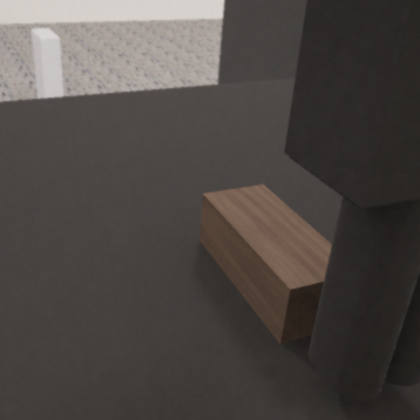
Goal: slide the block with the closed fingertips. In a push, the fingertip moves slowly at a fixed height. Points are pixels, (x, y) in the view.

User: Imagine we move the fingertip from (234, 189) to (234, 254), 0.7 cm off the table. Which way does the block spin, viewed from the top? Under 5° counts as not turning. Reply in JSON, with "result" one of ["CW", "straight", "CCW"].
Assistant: {"result": "CCW"}
